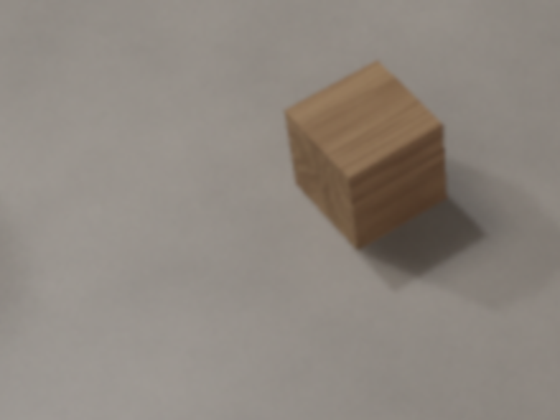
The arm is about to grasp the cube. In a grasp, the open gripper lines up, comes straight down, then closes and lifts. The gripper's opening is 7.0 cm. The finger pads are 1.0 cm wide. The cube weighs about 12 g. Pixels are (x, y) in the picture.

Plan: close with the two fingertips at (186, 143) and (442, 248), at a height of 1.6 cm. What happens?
It slips out as the fingers close.
